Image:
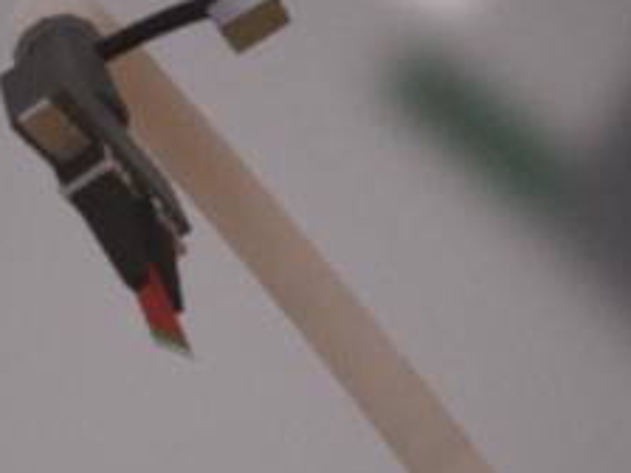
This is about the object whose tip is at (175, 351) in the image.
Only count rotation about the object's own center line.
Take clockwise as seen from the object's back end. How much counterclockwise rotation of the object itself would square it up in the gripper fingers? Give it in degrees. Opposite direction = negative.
14
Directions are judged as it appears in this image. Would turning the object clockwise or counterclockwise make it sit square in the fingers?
clockwise
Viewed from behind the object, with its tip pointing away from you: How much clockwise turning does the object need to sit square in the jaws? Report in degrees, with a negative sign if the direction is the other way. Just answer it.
-14
